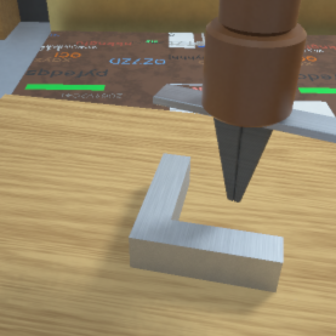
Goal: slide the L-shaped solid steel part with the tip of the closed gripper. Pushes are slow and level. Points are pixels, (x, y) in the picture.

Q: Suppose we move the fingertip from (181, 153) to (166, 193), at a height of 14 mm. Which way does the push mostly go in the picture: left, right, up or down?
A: down

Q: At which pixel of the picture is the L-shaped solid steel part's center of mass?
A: (186, 226)

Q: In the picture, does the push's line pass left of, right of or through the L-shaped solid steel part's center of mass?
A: Left of it

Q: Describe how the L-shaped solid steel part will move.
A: It slides, and turns counterclockwise by about 5° (seen from above).
